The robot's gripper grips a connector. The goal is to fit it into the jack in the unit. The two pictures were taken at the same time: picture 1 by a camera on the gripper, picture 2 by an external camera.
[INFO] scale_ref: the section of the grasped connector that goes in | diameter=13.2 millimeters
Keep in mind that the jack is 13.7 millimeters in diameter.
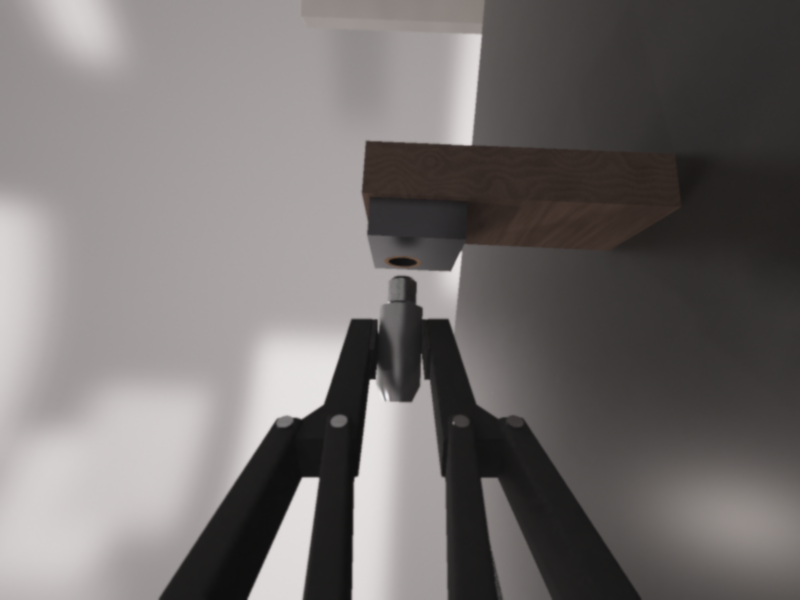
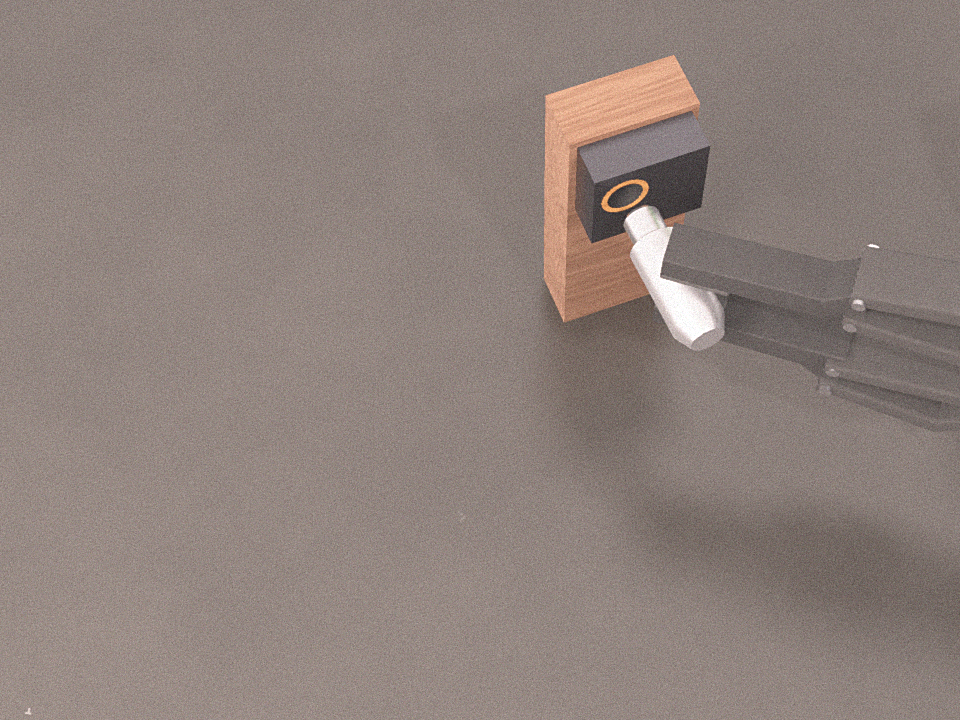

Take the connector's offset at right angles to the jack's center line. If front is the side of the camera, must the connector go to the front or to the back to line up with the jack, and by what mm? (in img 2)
To the front, 0.9 mm.
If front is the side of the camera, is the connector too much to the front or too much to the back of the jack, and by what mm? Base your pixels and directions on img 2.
Too much to the back, 0.9 mm.
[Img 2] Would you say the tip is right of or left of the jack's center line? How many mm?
right, 1.3 mm
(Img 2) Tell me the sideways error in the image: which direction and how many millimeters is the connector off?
Right, 1.3 mm
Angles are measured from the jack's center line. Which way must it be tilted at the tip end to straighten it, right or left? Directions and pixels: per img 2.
right
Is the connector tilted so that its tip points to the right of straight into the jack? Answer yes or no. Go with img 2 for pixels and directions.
no
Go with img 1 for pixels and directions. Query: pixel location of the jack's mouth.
(402, 262)
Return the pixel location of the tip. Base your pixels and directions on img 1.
(403, 278)
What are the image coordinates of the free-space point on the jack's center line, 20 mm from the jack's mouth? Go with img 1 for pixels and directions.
(400, 303)
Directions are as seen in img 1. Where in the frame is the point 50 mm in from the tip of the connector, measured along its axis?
(397, 389)
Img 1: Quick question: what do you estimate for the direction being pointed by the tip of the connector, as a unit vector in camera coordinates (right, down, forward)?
[0.05, -0.97, 0.25]
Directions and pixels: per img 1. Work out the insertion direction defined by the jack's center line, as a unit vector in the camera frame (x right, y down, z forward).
[0.05, -0.98, 0.21]
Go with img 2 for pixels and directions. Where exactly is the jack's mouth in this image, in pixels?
(625, 195)
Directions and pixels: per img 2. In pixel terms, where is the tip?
(638, 213)
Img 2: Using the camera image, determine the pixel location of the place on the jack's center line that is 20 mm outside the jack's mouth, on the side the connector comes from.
(647, 240)
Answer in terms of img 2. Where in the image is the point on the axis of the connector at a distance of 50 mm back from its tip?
(700, 327)
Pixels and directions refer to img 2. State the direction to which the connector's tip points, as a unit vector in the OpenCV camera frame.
[-0.38, -0.81, 0.45]
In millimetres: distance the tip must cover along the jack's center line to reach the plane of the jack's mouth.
8.4 mm
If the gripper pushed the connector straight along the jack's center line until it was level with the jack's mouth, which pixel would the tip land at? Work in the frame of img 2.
(629, 195)
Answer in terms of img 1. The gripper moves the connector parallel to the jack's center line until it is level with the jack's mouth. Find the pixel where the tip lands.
(403, 261)
